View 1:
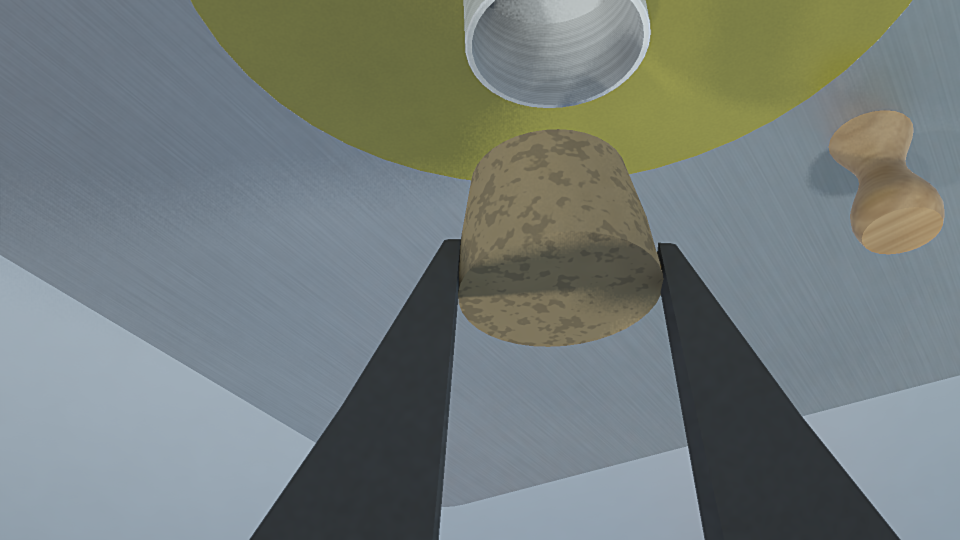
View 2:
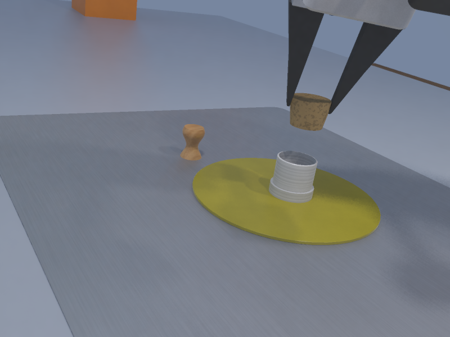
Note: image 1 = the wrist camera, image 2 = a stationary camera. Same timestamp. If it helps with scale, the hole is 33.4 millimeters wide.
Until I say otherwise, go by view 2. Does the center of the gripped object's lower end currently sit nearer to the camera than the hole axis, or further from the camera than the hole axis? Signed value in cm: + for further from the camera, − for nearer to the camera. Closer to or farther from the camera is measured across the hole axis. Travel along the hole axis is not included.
0.8
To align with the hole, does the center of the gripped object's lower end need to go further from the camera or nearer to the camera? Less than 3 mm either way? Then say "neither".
nearer
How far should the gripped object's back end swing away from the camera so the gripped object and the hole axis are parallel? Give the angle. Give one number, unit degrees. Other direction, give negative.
0
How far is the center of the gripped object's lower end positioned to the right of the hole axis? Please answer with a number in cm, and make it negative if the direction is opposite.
0.2
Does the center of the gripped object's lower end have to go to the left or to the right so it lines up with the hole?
left
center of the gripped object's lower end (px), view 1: (548, 182)
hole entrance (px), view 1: (557, 44)
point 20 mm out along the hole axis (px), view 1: (566, 120)
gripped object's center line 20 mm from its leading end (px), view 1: (558, 271)
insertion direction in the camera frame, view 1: [-0.04, -0.82, 0.58]
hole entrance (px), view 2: (297, 157)
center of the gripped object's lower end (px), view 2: (306, 125)
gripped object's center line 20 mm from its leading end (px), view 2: (310, 103)
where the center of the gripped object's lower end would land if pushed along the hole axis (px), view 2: (299, 155)
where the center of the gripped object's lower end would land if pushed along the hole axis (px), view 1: (538, 73)
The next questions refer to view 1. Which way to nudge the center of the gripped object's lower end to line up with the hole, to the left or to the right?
right
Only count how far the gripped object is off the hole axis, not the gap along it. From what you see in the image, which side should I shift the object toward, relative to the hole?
The right
